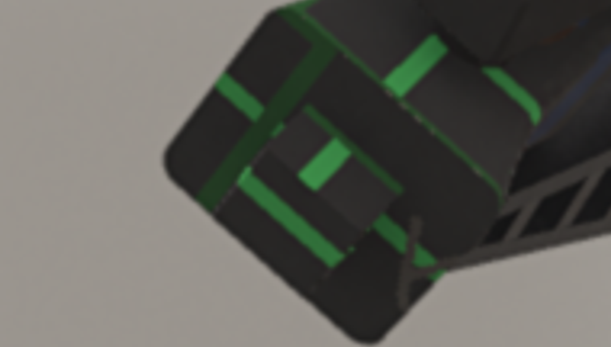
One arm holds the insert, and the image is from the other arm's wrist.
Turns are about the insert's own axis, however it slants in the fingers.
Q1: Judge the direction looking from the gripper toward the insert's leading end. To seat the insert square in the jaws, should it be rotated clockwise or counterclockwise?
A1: Clockwise
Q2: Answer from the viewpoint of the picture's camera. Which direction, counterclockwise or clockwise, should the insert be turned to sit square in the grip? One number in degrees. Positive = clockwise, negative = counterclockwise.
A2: -9
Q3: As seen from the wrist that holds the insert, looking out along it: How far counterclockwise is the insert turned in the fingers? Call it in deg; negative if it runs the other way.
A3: 9
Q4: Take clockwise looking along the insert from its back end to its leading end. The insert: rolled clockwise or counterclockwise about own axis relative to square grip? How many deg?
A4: Counterclockwise, 9°
